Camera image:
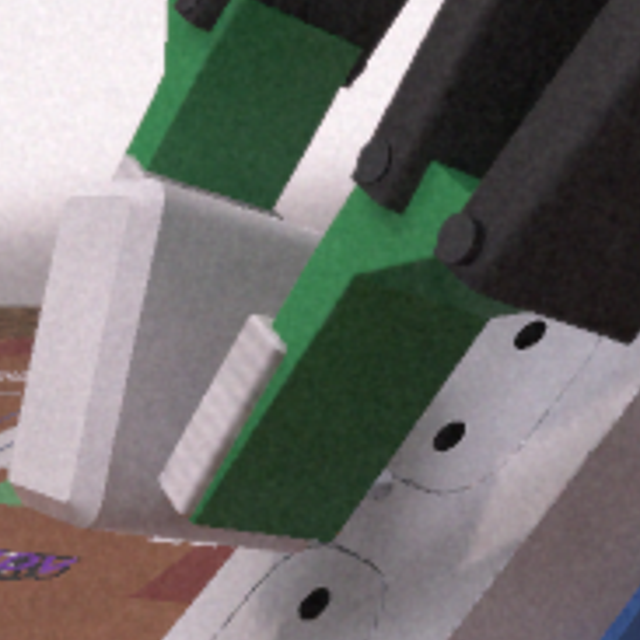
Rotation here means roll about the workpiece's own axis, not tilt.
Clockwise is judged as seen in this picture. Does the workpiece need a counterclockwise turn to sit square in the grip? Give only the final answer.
no
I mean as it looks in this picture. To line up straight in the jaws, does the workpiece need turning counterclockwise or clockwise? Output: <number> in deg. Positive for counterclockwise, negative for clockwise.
-29
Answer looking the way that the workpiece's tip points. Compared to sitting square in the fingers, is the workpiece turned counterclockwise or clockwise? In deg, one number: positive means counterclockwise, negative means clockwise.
29
